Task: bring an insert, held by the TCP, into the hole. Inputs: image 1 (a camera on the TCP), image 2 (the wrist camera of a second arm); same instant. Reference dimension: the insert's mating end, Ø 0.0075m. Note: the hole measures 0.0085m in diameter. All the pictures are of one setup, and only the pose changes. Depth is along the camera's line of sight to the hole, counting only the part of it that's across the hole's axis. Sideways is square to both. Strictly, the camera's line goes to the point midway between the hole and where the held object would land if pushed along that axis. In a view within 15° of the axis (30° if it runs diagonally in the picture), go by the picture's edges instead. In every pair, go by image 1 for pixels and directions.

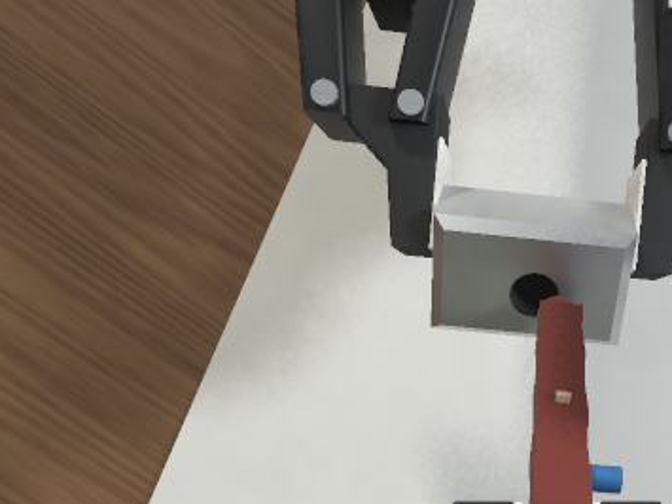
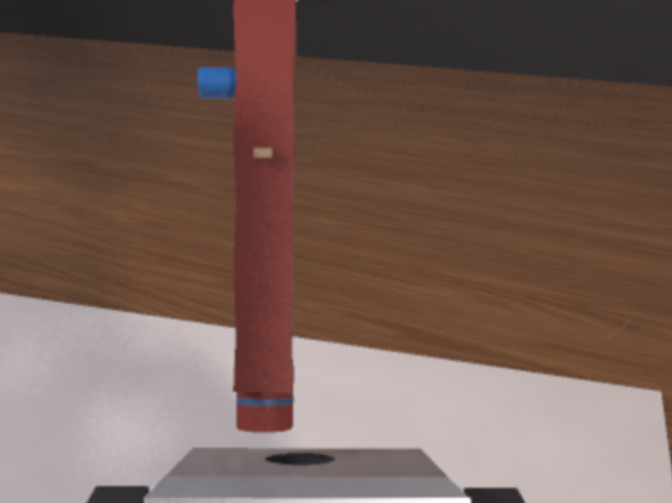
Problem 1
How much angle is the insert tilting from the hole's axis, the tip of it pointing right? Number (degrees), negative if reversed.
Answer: 0
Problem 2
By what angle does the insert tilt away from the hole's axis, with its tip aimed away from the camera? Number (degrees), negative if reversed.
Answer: 0
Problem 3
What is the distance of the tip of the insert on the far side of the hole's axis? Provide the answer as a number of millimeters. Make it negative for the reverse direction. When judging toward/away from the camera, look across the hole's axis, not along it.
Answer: 1.5
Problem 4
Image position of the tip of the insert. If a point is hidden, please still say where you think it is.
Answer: (558, 313)
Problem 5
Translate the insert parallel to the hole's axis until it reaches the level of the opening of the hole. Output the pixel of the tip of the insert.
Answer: (558, 303)

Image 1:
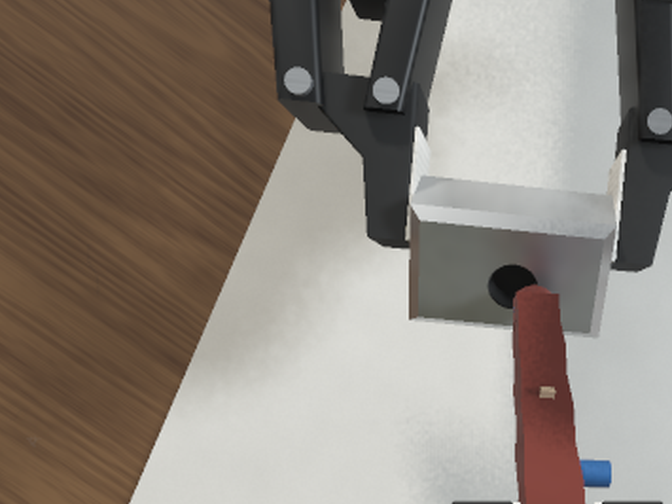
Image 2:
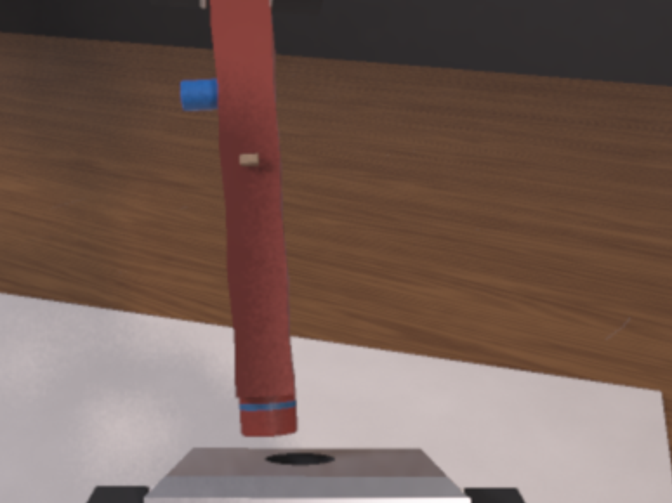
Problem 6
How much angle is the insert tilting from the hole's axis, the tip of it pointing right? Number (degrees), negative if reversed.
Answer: -4
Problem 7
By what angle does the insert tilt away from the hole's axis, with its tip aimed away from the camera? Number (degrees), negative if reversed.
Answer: -1
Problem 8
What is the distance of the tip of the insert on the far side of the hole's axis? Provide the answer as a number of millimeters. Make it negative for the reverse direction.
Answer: 1.1
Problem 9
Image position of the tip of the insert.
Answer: (533, 302)
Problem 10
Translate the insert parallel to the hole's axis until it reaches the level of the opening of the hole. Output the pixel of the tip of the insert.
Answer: (534, 294)

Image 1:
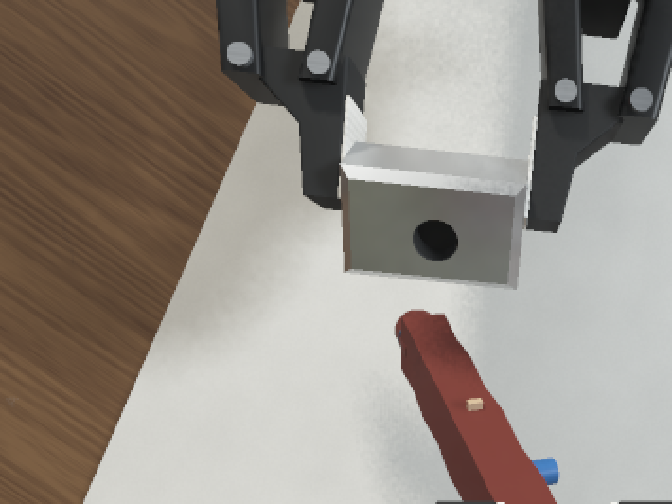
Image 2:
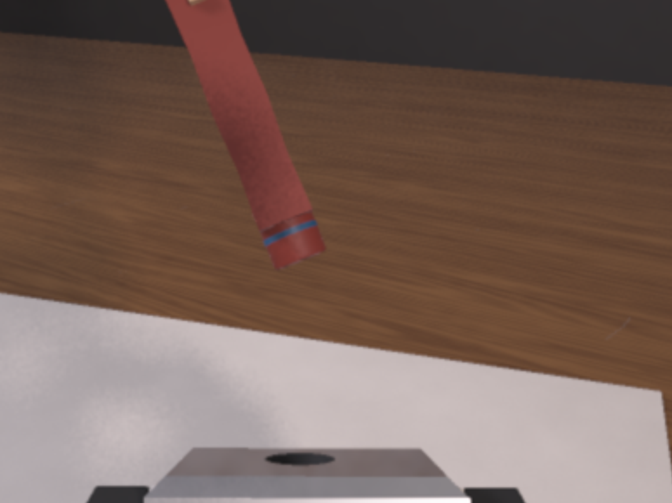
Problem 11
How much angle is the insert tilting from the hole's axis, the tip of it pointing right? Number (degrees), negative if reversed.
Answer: -21
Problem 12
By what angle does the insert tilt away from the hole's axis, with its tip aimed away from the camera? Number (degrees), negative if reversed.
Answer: 9
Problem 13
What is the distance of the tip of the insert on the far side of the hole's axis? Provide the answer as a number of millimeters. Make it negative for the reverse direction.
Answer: 4.8
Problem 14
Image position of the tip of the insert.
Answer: (415, 327)
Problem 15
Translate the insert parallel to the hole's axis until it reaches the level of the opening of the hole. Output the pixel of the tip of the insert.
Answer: (434, 262)

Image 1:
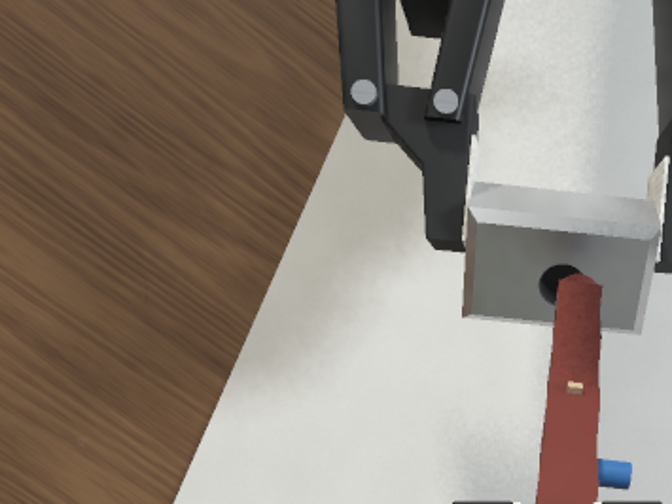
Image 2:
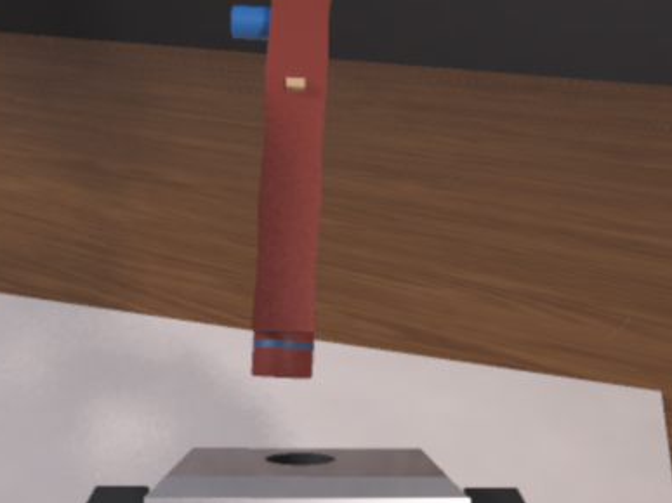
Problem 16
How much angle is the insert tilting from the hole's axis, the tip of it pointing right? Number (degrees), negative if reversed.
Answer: 4
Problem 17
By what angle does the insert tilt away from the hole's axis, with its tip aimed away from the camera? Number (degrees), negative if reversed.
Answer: -5
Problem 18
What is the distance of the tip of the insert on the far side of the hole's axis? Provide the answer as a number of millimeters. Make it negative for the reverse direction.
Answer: -4.2
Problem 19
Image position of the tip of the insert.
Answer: (578, 291)
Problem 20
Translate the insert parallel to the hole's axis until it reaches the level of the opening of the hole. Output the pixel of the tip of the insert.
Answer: (577, 265)
